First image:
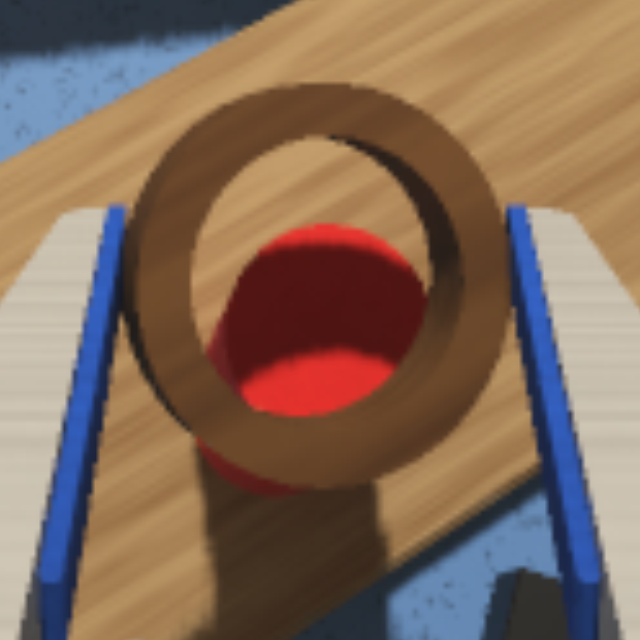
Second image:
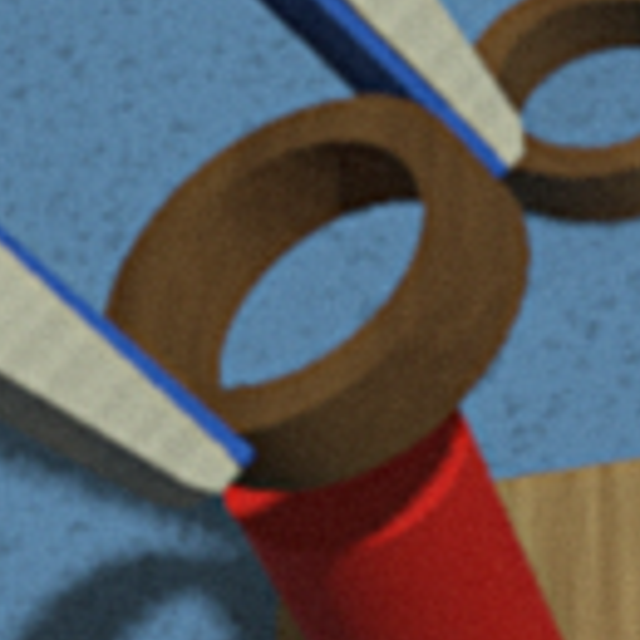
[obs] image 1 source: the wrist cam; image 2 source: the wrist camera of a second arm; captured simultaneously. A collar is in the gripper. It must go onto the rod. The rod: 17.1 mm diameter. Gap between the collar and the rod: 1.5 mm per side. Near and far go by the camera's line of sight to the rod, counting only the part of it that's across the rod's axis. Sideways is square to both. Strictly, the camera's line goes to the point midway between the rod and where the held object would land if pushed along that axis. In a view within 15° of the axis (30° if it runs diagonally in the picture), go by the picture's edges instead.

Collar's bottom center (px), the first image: (302, 274)
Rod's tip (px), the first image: (330, 332)
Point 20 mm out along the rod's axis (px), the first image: (367, 284)
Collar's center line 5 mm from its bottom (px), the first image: (320, 278)
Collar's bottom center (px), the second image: (351, 322)
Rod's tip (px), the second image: (345, 454)
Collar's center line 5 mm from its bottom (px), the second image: (309, 281)
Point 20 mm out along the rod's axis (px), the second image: (257, 280)
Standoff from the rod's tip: 12.0 mm
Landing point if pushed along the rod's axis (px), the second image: (399, 424)
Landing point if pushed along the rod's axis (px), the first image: (285, 303)
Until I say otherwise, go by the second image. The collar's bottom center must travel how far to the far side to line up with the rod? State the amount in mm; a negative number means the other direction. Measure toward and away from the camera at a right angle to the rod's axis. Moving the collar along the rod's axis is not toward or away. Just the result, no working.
-0.6
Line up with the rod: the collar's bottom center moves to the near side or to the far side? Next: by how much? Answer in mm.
0.6 mm to the near side
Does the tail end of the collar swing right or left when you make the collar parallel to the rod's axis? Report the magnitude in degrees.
15° right
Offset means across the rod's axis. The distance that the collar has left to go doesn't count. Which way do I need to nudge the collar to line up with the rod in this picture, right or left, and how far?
Left, 4.2 mm
